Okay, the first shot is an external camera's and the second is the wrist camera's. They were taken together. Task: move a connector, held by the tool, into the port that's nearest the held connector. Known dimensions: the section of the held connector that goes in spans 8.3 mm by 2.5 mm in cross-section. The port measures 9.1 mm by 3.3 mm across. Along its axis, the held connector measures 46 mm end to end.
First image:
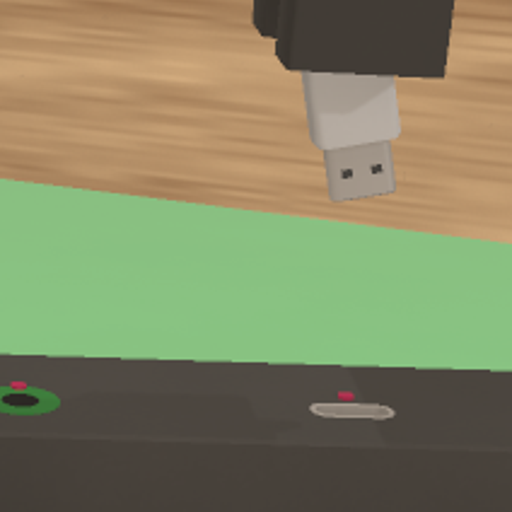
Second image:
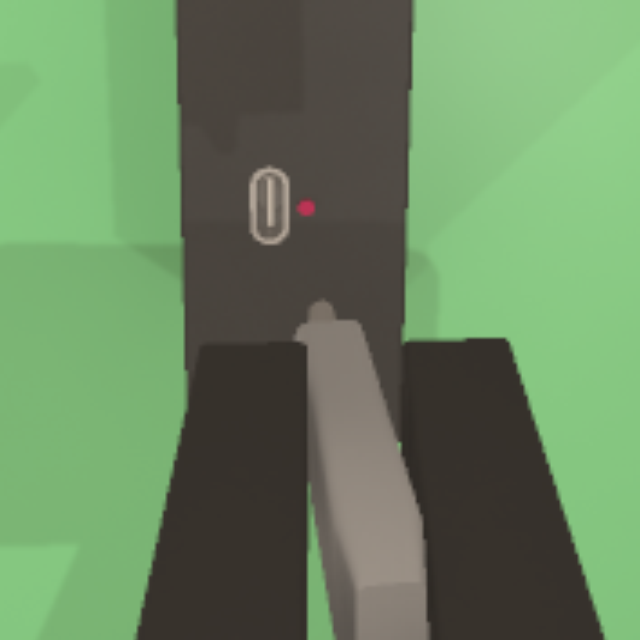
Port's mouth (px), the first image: x=352, y=410
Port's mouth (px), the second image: x=269, y=206
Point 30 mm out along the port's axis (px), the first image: x=374, y=174
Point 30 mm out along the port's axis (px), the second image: x=260, y=365
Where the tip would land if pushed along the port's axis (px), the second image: x=319, y=207
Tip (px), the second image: x=321, y=339
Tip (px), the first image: x=363, y=196
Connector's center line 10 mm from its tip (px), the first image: x=352, y=116
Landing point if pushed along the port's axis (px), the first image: x=345, y=393

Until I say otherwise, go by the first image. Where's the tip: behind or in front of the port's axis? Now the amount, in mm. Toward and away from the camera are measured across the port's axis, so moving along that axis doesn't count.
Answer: 5.9 mm behind
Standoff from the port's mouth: 25.5 mm
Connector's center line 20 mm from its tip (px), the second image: x=345, y=439

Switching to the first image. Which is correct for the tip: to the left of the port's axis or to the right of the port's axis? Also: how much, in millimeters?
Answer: 1.1 mm left

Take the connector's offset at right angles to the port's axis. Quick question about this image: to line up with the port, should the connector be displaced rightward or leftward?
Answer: It should be displaced rightward.

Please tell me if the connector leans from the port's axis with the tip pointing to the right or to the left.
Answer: Right

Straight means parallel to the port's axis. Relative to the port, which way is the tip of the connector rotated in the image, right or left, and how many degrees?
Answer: Right, 12.5 degrees

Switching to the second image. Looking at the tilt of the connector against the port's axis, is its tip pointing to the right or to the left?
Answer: Left
